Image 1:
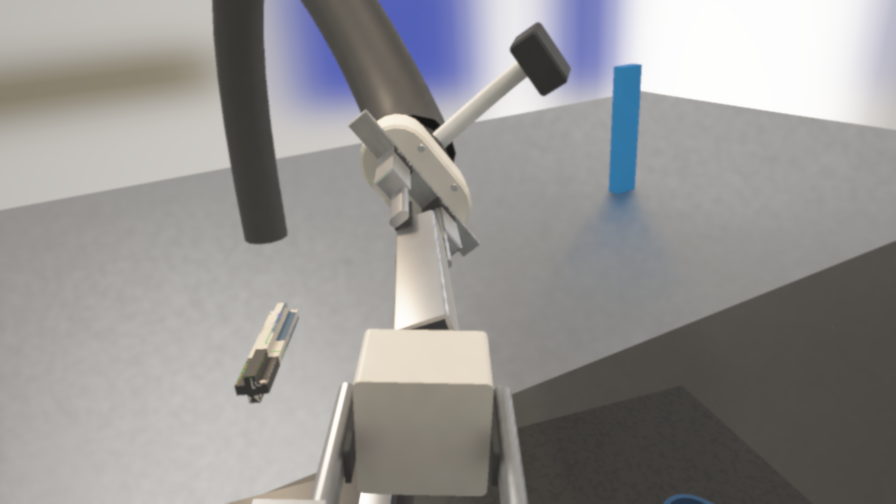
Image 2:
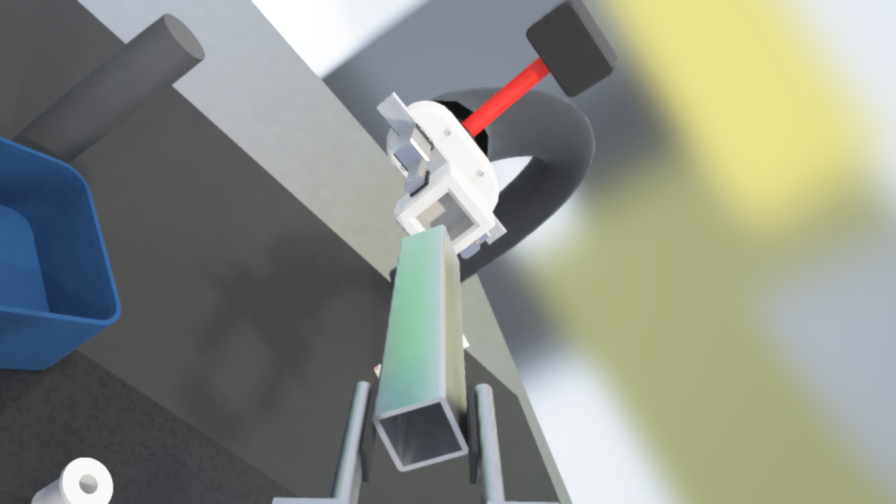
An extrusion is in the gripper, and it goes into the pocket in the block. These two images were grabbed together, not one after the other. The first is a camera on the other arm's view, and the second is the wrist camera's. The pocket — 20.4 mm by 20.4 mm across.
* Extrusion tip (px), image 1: [428, 346]
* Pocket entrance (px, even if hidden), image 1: [424, 381]
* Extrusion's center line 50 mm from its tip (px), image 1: [424, 285]
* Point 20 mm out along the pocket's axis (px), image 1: [426, 343]
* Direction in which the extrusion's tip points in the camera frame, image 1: [0.06, 0.37, -0.93]
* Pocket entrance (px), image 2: [444, 222]
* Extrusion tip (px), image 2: [430, 251]
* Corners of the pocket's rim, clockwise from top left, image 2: [414, 219], [447, 192], [474, 225], [441, 251]
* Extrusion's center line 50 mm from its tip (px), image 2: [427, 310]
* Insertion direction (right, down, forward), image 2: [0.00, -0.34, 0.94]
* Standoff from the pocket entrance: 29.4 mm
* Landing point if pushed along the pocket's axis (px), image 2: [431, 230]
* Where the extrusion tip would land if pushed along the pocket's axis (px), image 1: [426, 401]
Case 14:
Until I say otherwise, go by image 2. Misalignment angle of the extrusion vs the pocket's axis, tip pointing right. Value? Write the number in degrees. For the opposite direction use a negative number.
0
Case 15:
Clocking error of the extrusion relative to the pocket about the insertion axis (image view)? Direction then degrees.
CW 19 deg
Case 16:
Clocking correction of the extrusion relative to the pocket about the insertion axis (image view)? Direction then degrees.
CCW 19 deg
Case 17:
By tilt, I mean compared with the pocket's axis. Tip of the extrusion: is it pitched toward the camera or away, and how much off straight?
Toward, 5°
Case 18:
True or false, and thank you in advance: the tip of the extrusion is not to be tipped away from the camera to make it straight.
False
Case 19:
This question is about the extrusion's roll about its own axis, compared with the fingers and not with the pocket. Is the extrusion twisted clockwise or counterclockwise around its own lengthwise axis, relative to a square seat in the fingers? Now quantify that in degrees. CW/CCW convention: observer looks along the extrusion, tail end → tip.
Counterclockwise, 22°
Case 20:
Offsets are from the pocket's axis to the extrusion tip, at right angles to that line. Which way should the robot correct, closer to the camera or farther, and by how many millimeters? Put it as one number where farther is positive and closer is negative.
-4.2 mm
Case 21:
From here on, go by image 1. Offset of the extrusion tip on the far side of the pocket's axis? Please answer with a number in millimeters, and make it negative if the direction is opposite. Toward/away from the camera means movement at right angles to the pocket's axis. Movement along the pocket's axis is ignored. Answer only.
+7.2
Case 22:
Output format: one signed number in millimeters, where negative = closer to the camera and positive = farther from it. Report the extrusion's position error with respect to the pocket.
7.2
